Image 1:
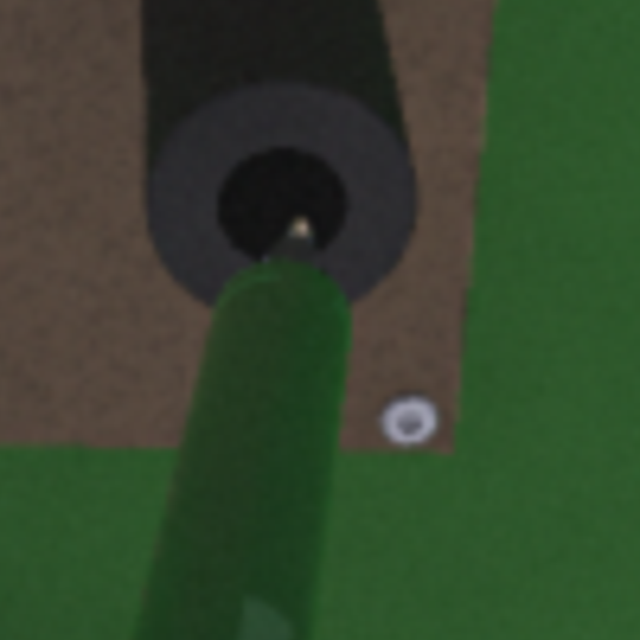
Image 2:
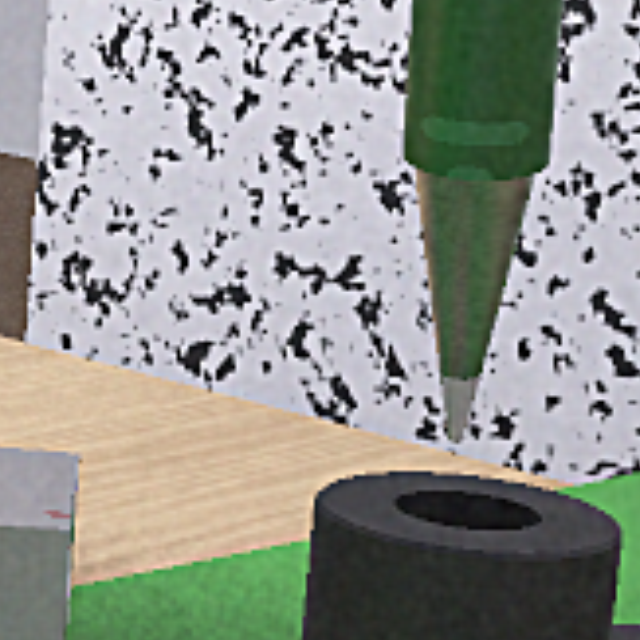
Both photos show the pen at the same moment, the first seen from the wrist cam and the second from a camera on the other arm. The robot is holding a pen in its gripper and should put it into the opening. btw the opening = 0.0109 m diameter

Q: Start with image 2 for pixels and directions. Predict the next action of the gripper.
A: Swing the pen's back end 11.0° away from the viewer, pivoting on its leading end. Move the pen 1.4 mm to the right. Then slide it straight in.

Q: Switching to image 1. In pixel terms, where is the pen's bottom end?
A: x=300, y=227

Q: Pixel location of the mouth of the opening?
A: x=282, y=206

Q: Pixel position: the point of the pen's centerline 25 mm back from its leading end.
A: x=280, y=337

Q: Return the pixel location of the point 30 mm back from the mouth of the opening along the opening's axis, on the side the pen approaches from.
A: x=303, y=391

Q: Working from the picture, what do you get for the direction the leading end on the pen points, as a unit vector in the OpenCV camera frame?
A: [0.03, -0.30, 0.95]

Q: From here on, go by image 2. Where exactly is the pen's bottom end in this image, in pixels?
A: x=455, y=440

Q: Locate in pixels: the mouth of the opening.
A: x=467, y=510

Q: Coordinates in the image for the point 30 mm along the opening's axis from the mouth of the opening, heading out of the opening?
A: x=507, y=119

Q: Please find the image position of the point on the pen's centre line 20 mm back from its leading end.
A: x=473, y=192

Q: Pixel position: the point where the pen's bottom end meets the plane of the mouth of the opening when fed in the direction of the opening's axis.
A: x=448, y=506

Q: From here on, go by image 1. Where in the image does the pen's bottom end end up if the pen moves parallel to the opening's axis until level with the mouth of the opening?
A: x=297, y=198
